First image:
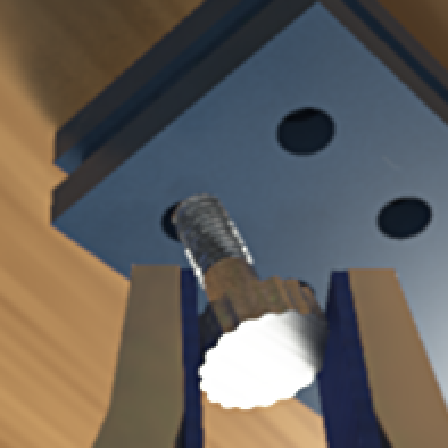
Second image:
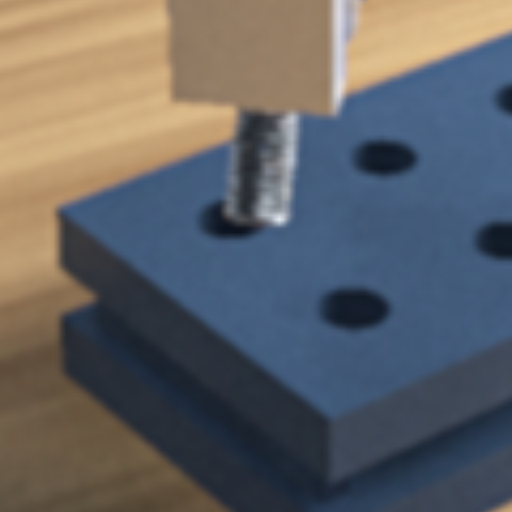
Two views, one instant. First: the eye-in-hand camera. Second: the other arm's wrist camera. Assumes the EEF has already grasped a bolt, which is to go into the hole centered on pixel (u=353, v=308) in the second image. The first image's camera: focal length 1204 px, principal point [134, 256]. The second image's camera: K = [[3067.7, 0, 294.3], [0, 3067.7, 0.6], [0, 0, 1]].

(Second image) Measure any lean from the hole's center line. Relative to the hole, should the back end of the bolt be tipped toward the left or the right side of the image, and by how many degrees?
Toward the left side, 5 degrees

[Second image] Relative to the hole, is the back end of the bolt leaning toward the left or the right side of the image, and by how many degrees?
Toward the right side, 5 degrees

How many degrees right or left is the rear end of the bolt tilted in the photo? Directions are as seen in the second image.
5° right.

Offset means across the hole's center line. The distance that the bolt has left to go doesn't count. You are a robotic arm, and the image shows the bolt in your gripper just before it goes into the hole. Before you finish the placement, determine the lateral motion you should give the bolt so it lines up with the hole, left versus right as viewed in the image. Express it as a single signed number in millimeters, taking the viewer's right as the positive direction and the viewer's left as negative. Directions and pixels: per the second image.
+9 mm

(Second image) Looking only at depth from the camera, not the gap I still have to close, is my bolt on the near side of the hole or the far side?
It's on the far side.

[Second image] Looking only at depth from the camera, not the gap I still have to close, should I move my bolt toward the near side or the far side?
Toward the near side.

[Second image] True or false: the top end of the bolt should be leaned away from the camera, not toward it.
False
